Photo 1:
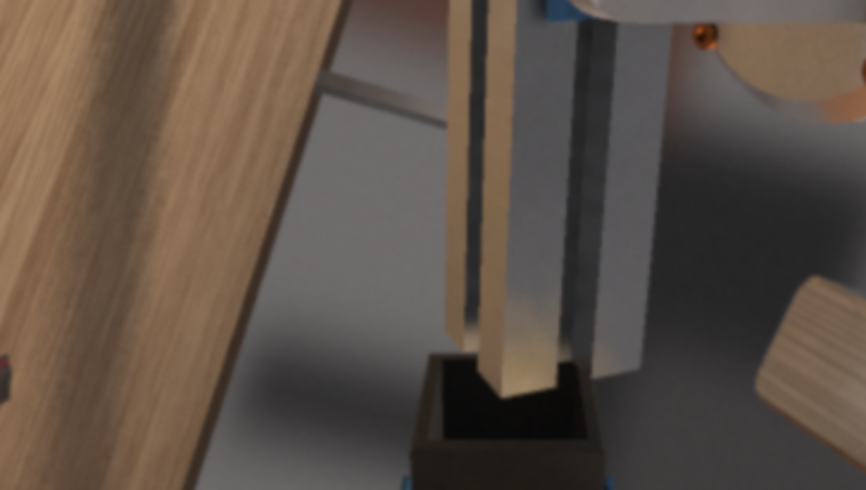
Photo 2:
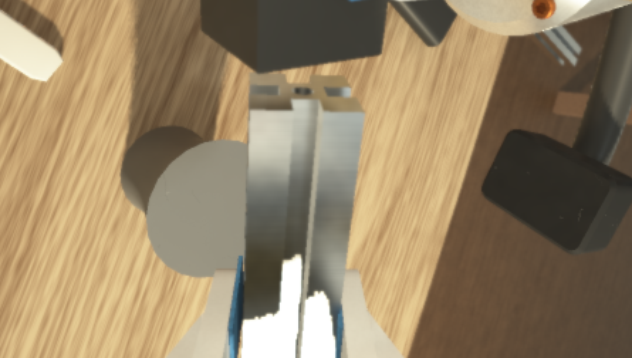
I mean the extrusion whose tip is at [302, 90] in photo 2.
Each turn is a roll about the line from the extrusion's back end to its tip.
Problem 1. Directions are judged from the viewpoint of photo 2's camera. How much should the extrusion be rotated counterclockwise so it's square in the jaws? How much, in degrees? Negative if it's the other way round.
-5.2

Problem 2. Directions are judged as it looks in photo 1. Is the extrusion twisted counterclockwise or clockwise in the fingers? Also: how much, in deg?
5.2° clockwise
